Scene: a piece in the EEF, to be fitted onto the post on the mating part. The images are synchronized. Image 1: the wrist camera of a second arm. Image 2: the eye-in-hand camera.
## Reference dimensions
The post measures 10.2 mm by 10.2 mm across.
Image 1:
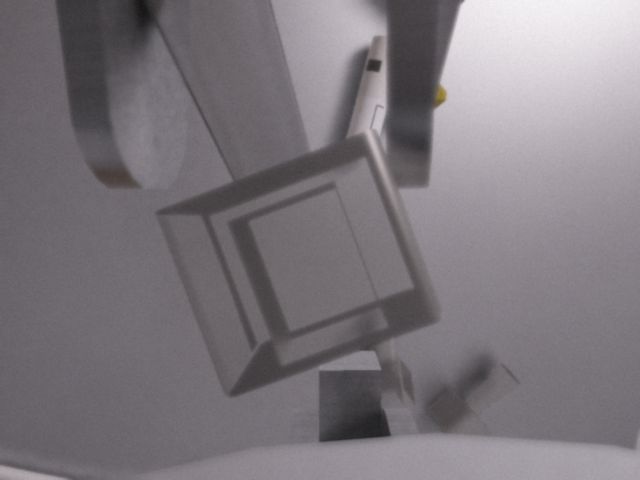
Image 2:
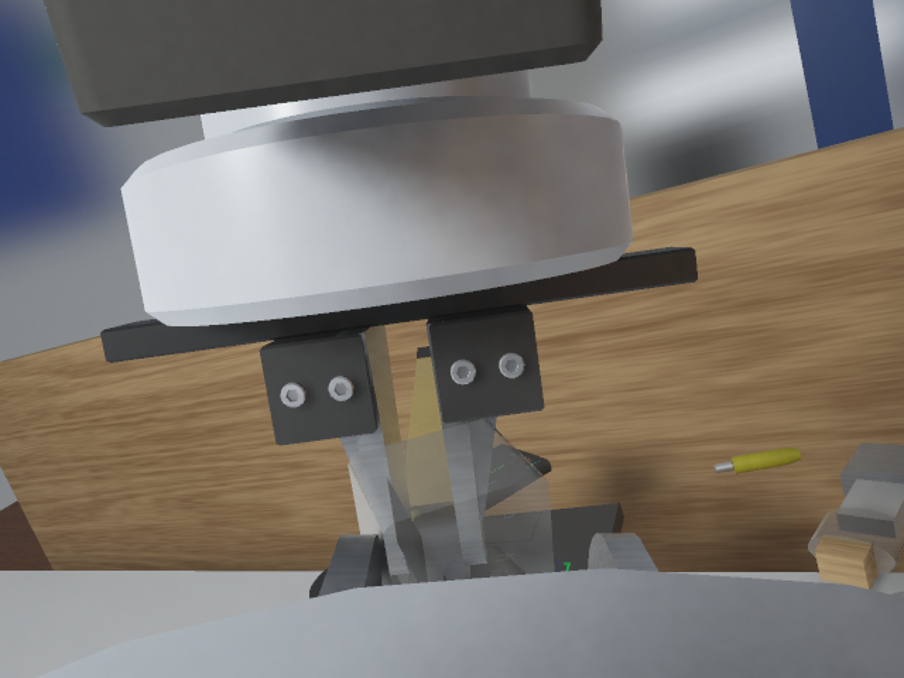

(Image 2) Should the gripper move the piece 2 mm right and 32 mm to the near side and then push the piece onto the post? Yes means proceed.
No. That move goes the wrong way. Swing the piece's back end 21° left, pivoting on its leading end. Shift the piece 2 mm right and 32 mm to the far side. Then push it straight on.

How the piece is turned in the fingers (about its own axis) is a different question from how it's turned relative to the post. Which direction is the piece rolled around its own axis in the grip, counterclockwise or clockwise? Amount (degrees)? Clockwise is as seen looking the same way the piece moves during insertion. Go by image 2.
counterclockwise, 6°
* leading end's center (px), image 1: (335, 333)
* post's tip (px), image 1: (348, 360)
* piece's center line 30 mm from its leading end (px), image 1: (236, 71)
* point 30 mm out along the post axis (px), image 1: (348, 186)
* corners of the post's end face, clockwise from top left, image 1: (319, 351), (374, 351), (381, 370), (318, 370)
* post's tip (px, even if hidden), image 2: (440, 616)
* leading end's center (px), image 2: (428, 499)
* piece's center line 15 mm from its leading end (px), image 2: (468, 559)
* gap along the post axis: 13 mm
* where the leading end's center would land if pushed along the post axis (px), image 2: (430, 454)
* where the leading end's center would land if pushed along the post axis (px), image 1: (335, 453)
